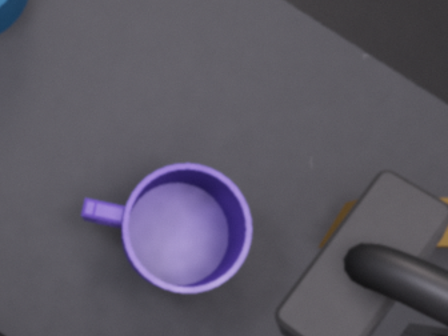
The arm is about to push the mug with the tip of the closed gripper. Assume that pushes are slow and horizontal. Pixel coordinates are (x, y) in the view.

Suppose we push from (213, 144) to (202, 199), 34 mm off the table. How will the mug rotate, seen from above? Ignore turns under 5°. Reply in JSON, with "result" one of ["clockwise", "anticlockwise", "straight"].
{"result": "clockwise"}
